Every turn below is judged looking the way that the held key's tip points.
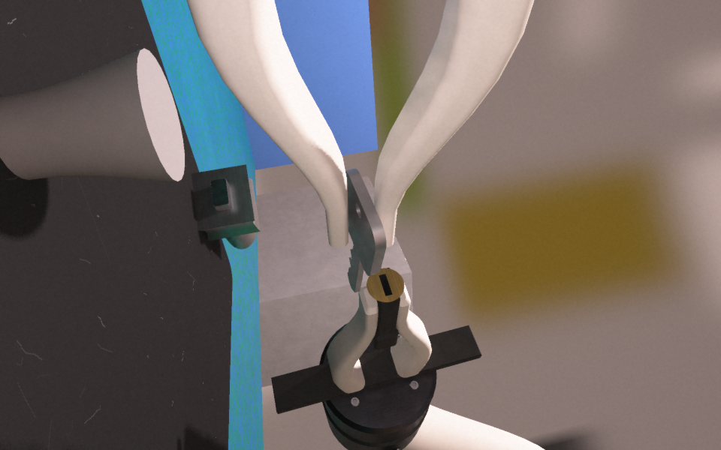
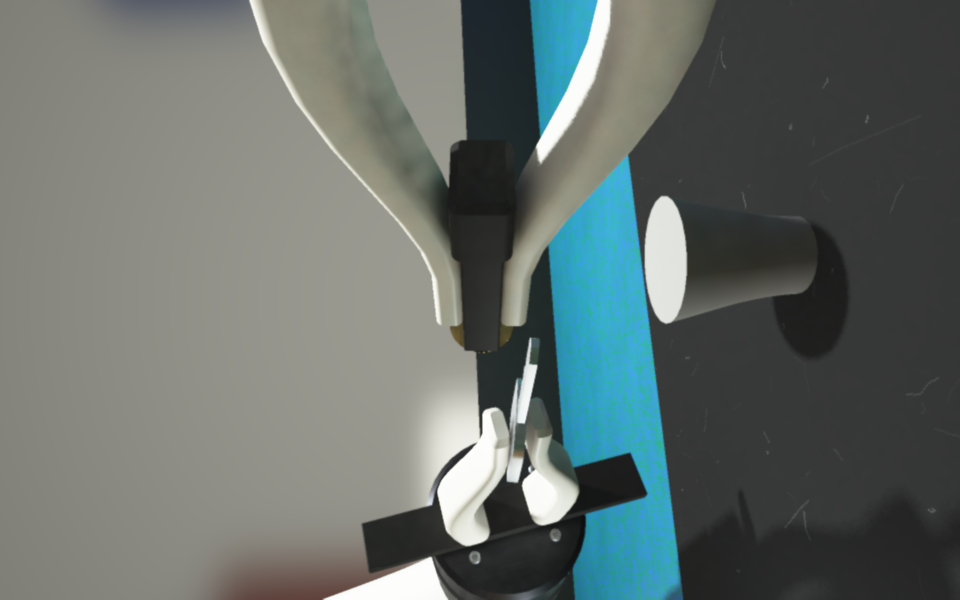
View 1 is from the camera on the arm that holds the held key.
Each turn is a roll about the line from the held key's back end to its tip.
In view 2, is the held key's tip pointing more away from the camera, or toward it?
toward

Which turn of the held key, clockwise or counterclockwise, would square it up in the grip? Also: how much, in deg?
20° clockwise
